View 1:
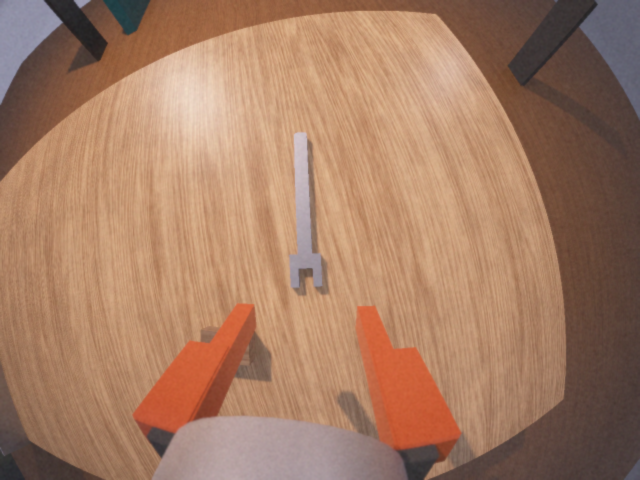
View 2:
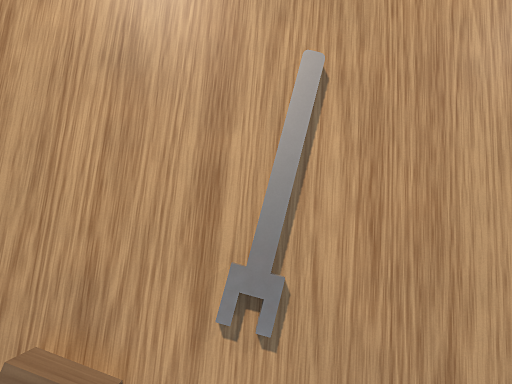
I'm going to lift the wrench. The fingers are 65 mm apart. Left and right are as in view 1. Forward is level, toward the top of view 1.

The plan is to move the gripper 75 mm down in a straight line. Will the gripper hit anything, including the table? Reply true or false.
false
